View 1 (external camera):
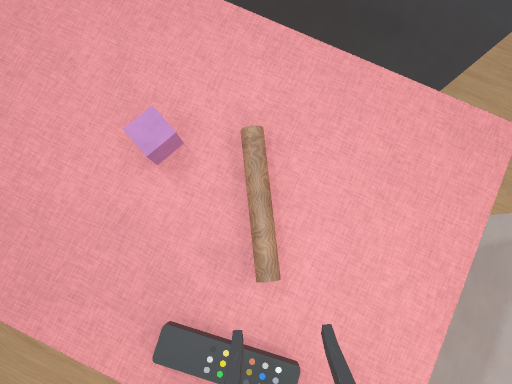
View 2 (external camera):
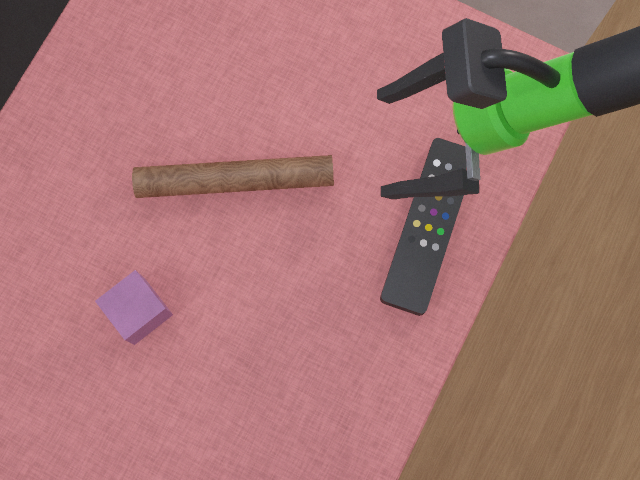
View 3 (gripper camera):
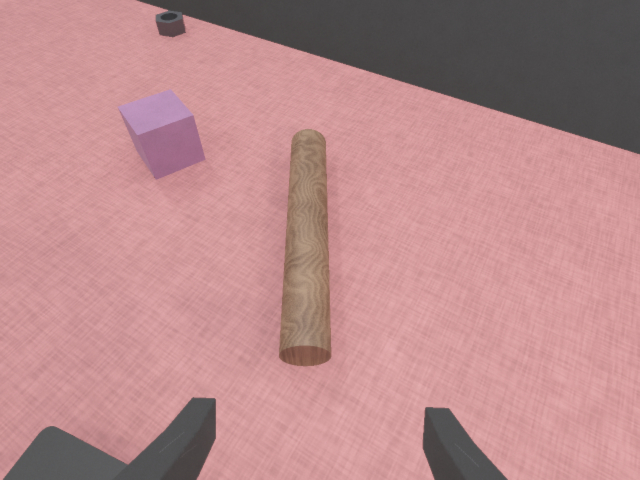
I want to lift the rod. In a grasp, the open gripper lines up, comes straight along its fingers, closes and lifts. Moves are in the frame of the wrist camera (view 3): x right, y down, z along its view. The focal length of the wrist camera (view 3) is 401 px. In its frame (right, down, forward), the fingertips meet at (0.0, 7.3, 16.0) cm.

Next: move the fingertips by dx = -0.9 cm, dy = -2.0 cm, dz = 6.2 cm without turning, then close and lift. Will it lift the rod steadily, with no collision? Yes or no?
No

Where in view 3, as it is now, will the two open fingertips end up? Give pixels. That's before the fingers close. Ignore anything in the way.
(229, 332) and (379, 338)

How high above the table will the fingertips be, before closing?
2.9 cm
